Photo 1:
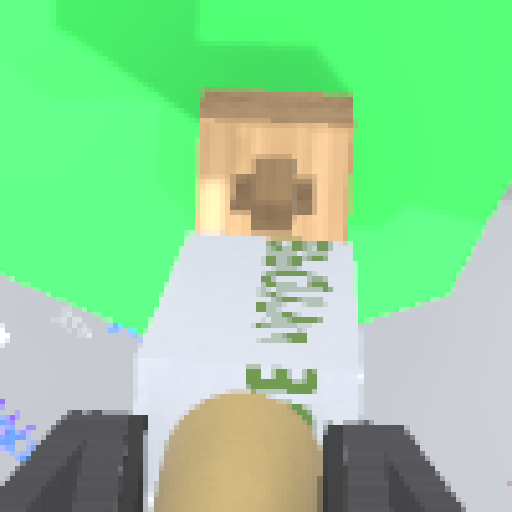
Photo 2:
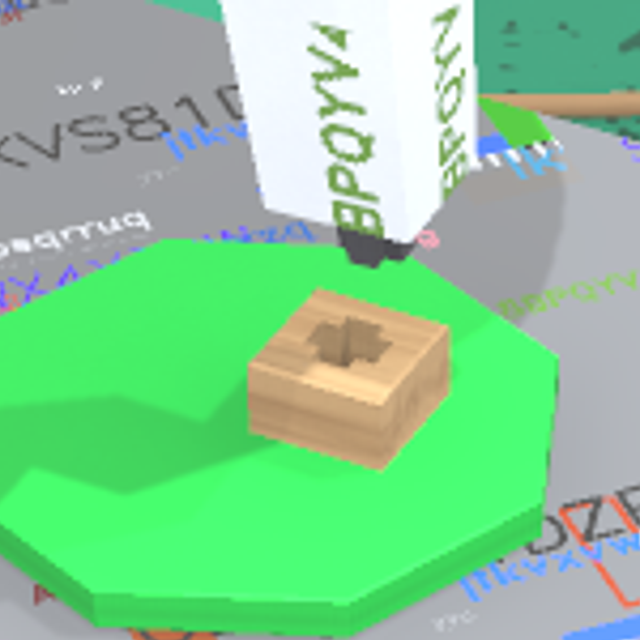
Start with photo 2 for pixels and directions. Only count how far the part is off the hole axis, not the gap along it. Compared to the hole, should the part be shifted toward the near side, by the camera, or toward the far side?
Toward the far side, 1.6 mm.
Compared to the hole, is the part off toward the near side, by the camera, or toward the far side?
Toward the near side, 1.6 mm.
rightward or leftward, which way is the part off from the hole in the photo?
rightward
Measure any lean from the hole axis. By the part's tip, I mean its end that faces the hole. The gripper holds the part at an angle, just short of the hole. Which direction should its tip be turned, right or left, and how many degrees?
Left, 4 degrees
